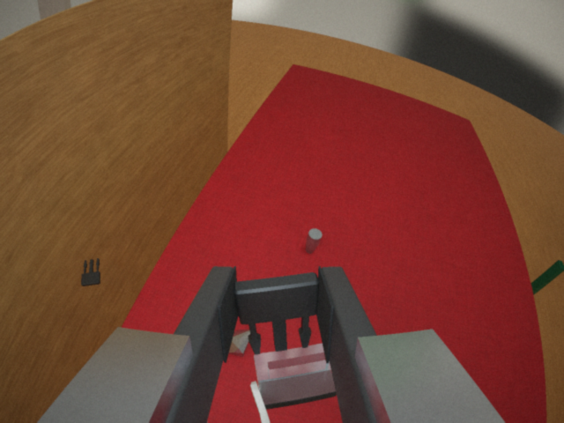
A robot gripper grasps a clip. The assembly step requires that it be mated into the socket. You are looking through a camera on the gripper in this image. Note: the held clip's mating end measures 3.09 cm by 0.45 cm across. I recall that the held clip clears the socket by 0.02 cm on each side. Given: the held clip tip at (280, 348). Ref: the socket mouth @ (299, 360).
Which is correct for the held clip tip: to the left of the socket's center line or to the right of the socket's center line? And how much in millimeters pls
9.3 mm left

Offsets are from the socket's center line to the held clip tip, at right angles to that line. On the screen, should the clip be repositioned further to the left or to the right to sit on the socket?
It should be repositioned further to the right.

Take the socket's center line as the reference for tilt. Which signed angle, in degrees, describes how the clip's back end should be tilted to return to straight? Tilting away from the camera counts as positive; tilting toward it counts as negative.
+2°

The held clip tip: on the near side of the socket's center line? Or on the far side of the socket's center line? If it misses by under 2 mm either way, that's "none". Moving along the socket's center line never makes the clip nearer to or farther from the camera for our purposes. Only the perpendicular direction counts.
far side

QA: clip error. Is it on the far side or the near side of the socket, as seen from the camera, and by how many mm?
Far side, 7.6 mm

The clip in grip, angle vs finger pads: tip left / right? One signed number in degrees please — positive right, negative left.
2

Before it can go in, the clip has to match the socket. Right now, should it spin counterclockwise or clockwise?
counterclockwise

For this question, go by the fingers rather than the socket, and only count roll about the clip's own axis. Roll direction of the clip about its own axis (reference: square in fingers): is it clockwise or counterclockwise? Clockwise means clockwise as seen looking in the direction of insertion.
counterclockwise

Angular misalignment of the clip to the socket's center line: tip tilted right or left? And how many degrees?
2° right

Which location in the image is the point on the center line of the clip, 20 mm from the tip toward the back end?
(279, 324)

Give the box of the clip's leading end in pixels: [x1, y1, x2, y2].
[253, 340, 308, 354]

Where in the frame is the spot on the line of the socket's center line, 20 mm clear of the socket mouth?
(300, 337)

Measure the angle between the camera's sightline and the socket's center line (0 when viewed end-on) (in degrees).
33

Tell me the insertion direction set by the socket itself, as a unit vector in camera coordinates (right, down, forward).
[0.01, 0.88, 0.47]

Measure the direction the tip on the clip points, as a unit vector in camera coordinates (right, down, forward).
[0.04, 0.87, 0.49]

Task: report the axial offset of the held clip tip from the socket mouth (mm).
0.7

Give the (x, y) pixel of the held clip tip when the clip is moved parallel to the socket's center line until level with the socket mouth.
(280, 348)

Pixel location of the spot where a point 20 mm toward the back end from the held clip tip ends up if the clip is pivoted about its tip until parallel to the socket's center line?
(280, 323)
